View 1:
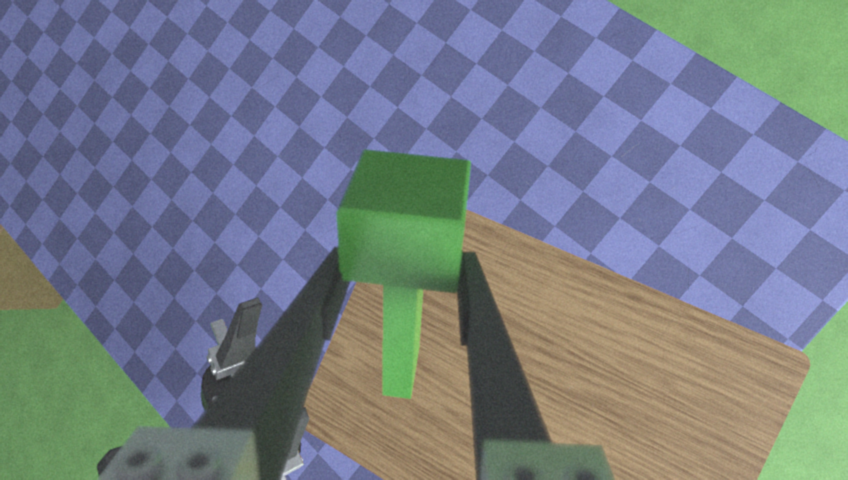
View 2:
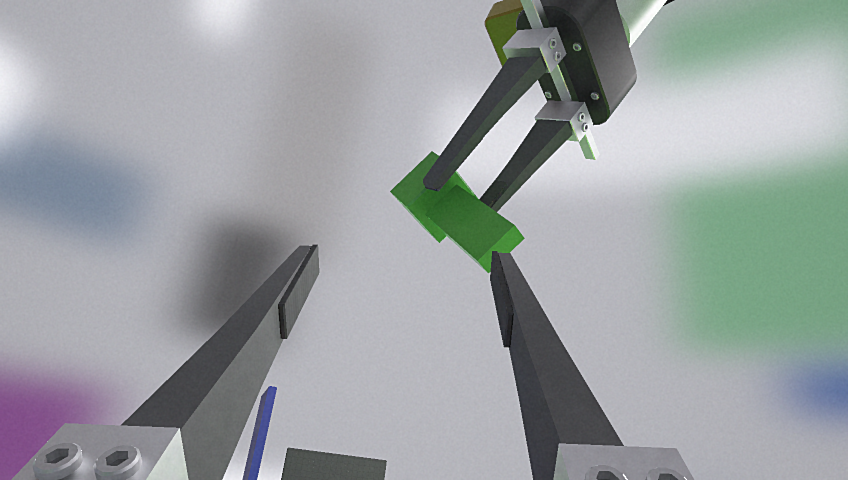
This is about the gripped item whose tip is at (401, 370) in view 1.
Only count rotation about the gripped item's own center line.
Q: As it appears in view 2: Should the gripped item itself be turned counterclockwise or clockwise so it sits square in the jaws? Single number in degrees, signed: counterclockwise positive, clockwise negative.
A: -5
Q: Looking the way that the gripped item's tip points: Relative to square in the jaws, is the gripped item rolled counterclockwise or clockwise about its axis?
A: clockwise
